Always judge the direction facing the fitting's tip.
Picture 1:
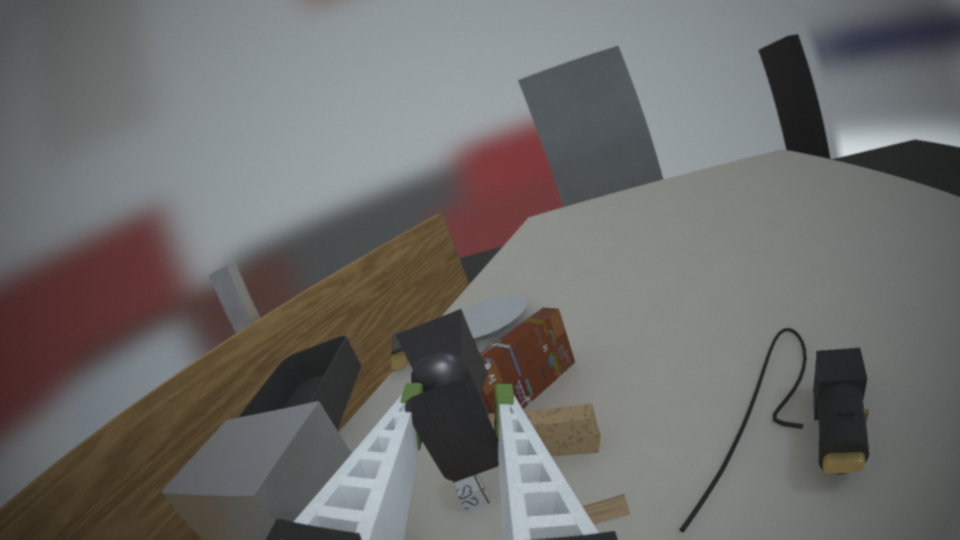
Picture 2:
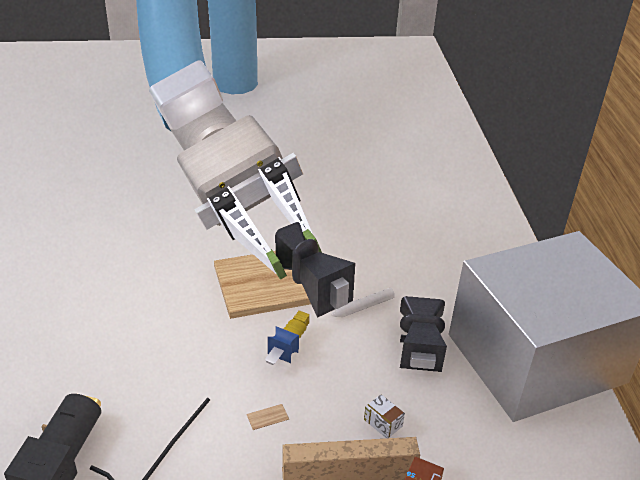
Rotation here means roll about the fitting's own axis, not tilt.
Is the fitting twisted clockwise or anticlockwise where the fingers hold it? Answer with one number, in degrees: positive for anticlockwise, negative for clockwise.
-20
